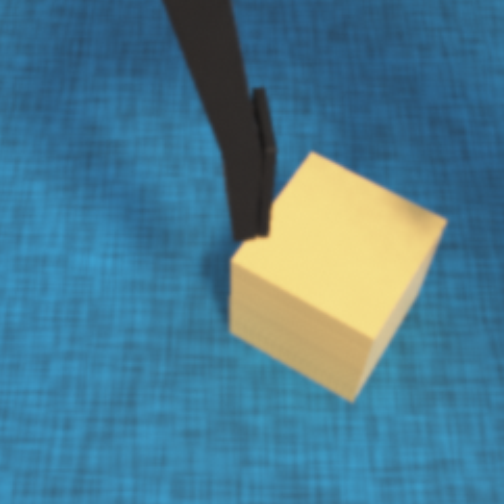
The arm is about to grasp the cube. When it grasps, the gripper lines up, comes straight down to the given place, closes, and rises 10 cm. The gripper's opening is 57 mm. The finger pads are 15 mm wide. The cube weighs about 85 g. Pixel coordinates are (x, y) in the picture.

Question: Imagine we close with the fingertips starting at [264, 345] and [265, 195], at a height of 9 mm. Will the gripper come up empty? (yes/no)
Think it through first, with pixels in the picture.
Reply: Way in: a finger hits the cube at [296, 296].
Answer: yes
